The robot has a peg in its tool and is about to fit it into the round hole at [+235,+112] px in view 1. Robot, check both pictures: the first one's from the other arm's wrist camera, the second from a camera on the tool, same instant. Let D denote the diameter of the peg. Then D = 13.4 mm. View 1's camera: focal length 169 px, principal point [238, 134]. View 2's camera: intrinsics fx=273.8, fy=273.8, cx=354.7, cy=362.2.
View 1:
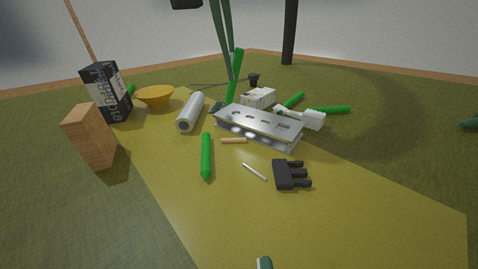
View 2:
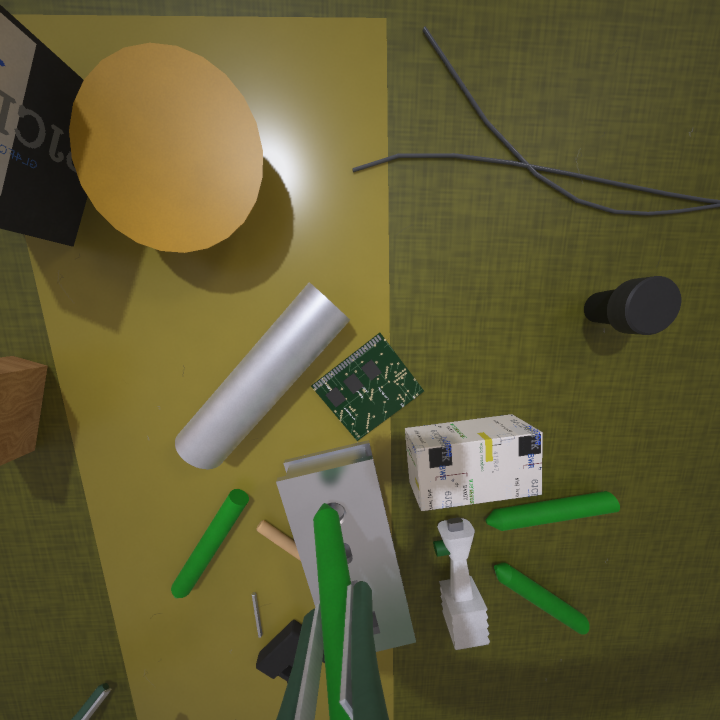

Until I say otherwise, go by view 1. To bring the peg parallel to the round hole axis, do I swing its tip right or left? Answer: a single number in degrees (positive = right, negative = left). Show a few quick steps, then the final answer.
Tip at [227, 104]
50 mm back along its center line: [234, 75]
If it were straight, that would be at [225, 74]
The difference has a component of 8.3 px right
At about 0.65 px/mm, that's 8.3 / 0.65 = 12.8 mm
Its back end leans asin(12.8 / 50) = 15° that way, so its tip points left
Answer: 15

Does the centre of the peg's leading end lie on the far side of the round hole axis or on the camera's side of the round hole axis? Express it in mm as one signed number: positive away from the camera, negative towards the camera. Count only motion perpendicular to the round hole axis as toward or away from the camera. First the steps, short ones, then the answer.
View 1: tip at [227, 104], round hole at [235, 112]
View 2: tip at [324, 505], round hole at [332, 514]
Let g be the gap along the axis, d the offset away from view 1's camera, and s the offset to the right in view 1
s ≈ -12.4 mm
In view 1 it looks 14.0 mm out along the axis: 0.89 g + 0.46 d + 0.01 s = 14.0
In view 2 it looks -4.4 mm out along the axis: 0.63 g - 0.63 d + 0.45 s = -4.4
Solving: g = 11.1 mm, d = 9.2 mm
Answer: 9.2

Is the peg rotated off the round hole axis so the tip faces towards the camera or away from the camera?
away
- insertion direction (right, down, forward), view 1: [0.03, 0.82, 0.57]
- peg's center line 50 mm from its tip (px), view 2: [338, 615]
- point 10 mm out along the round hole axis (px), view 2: [332, 527]
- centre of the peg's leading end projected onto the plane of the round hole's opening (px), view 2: [325, 492]
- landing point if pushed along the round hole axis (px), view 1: [228, 110]

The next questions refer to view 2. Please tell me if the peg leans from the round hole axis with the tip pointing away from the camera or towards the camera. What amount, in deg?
towards, 11 degrees

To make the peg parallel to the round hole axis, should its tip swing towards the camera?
no
